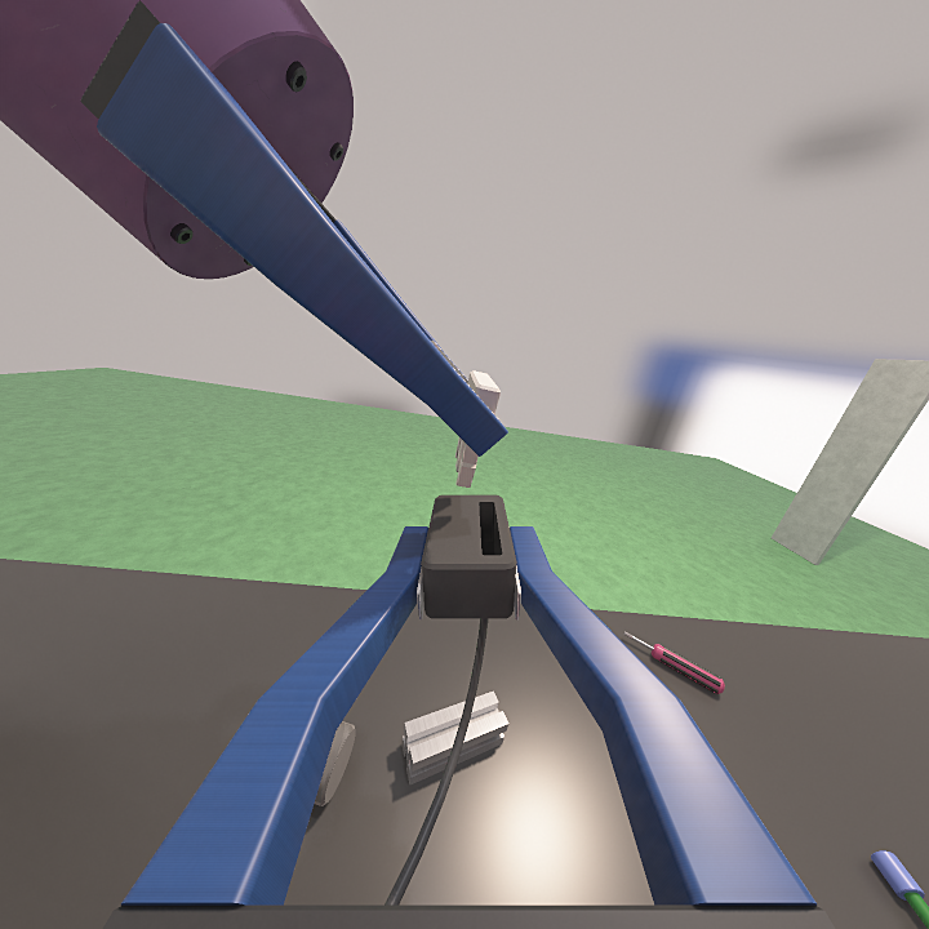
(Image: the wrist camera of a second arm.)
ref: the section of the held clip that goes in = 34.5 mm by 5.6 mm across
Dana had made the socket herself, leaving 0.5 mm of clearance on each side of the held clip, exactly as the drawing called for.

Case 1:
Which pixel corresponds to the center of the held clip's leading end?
(462, 470)

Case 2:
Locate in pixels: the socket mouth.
(489, 524)

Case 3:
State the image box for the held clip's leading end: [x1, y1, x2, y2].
[455, 455, 470, 488]

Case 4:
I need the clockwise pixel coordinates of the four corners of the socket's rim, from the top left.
(478, 501), (494, 501), (502, 555), (482, 555)

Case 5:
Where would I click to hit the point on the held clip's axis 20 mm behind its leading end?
(472, 425)

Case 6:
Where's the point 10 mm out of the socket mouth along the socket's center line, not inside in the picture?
(489, 500)

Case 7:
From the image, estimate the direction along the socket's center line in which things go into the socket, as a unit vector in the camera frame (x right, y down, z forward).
[0.00, 0.93, 0.37]

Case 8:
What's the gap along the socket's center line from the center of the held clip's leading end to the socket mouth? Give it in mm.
11.9 mm

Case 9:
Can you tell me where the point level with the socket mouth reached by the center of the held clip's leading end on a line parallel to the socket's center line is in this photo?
(462, 494)

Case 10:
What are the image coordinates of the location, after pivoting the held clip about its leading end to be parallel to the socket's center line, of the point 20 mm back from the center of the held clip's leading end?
(461, 424)

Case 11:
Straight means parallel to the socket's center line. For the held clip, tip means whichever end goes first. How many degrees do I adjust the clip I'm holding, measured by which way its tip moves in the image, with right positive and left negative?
13°

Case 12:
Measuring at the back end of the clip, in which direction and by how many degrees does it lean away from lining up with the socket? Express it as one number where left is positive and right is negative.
-13°

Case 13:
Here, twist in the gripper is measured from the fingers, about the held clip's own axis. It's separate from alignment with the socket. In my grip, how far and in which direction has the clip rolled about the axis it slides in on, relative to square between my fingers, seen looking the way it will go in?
4° clockwise

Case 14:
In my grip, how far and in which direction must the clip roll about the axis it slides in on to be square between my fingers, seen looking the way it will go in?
4° counterclockwise

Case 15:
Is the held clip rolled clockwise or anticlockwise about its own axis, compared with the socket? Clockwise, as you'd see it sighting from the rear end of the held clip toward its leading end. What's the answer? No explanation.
Anticlockwise

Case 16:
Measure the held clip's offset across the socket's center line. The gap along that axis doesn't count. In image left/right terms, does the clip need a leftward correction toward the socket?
No

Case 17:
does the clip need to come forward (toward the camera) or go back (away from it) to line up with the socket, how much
forward, 23.7 mm

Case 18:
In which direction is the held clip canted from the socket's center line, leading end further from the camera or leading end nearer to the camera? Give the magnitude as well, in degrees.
1° further

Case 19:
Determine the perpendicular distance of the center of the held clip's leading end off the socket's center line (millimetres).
26.1
